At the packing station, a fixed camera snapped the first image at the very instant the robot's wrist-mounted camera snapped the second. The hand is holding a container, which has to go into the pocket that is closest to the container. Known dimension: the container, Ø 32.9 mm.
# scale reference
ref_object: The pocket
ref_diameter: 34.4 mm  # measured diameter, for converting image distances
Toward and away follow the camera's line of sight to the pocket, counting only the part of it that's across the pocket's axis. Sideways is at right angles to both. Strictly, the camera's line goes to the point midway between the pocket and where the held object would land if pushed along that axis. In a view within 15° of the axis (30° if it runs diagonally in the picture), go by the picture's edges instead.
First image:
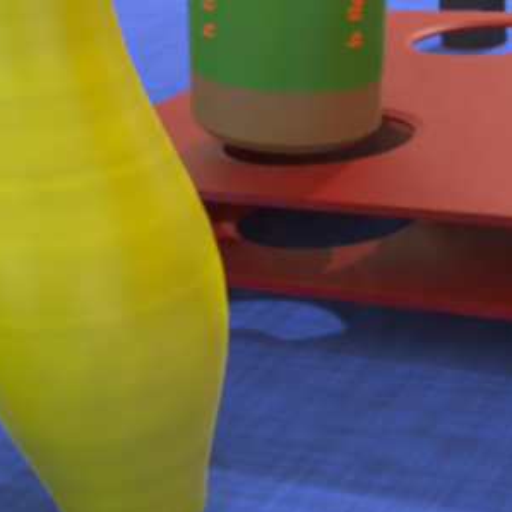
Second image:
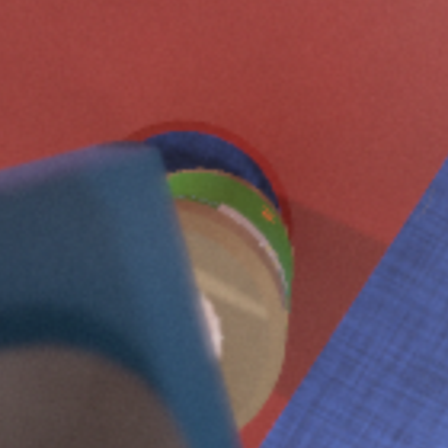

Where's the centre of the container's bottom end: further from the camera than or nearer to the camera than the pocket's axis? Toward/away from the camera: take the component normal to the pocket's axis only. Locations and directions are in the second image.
Further

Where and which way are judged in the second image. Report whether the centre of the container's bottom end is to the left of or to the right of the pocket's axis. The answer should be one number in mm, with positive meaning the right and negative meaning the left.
5.2

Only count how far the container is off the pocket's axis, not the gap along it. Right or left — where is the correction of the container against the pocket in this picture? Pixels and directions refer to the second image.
Left

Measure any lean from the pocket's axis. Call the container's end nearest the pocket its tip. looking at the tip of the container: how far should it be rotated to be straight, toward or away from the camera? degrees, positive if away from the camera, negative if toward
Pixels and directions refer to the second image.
-7.9°

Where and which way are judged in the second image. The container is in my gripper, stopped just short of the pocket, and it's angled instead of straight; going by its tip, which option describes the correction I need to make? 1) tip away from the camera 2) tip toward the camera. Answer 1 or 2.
2
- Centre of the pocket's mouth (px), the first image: (318, 133)
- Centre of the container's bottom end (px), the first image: (286, 126)
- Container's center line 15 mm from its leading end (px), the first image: (287, 39)
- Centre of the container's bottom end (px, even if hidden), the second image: (202, 260)
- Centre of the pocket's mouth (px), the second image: (186, 227)
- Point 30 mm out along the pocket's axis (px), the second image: (160, 273)
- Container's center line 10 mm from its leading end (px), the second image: (197, 268)
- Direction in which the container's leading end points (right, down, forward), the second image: [0.05, -0.24, 0.97]
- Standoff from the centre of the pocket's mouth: 2.6 mm
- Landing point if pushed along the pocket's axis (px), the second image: (203, 256)
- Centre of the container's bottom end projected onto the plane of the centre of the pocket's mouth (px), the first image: (288, 141)

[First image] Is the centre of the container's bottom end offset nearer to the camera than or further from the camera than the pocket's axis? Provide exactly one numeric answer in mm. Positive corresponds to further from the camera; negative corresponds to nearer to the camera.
-3.0

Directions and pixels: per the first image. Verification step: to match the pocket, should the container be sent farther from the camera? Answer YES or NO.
YES

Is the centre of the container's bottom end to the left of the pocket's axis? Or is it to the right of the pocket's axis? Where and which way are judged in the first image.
Left

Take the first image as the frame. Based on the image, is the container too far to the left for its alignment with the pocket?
Yes
